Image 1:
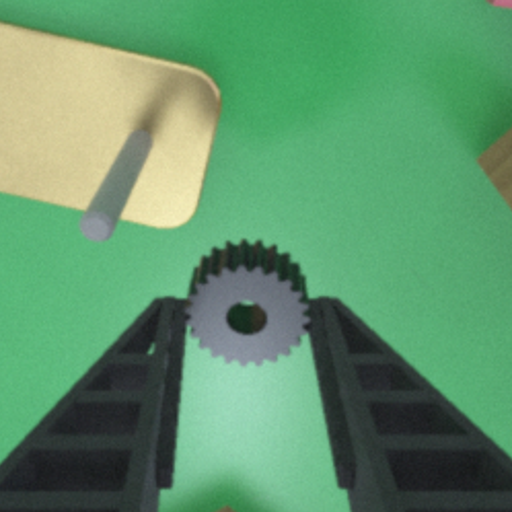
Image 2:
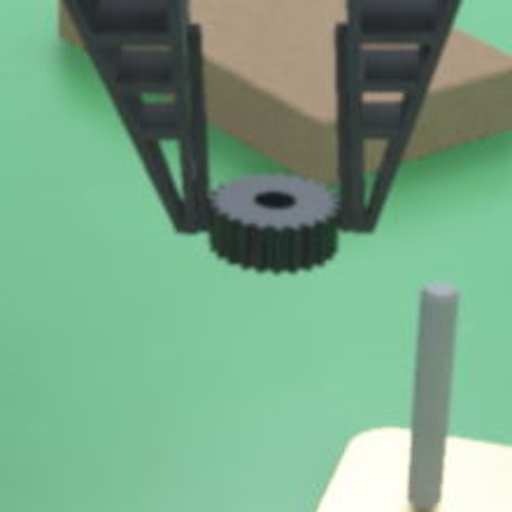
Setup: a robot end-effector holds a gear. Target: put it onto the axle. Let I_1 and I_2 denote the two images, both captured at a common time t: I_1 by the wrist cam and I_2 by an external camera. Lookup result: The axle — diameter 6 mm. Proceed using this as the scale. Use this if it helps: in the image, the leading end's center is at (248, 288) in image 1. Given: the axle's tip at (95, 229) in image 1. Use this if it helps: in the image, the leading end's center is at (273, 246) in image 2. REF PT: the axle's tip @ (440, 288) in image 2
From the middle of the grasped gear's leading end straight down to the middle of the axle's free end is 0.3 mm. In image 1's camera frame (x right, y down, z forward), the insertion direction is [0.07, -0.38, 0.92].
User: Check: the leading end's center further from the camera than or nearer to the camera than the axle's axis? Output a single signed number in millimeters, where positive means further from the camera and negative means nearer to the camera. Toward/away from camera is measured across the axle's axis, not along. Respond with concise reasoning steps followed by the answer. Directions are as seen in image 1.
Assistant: Image 1: leading end at (248, 288), axle at (95, 229)
Image 2: leading end at (273, 246), axle at (440, 288)
Let g be the gap along the axis, d the offset away from image 1's camera, and s the offset to the right in image 1
s ≈ 27.8 mm
In image 1 it looks -2.2 mm out along the axis: 0.57 g + 0.8 d - 0.19 s = -2.2
In image 2 it looks 4.5 mm out along the axis: 0.89 g + 0.45 d + 0.1 s = 4.5
Solving: g = 0.0 mm, d = 3.9 mm
=> 3.9

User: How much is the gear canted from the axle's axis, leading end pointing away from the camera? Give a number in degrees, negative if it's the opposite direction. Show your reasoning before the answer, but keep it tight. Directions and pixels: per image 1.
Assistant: If it were straight, the gear would be seen about 36° from end-on
It's seen about 37° from end-on
Its rear end leans 37 - 36 = 1° further from the camera, so its leading end points nearer to the camera
=> -1
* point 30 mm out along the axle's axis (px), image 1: (31, 353)
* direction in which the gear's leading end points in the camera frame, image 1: [0.07, -0.40, 0.91]
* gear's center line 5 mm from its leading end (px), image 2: (274, 217)
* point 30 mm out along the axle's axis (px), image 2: (454, 108)
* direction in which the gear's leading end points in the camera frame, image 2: [-0.08, 0.85, 0.53]
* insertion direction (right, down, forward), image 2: [-0.08, 0.84, 0.54]
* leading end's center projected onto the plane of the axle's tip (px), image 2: (273, 248)
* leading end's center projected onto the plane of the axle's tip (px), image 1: (248, 287)
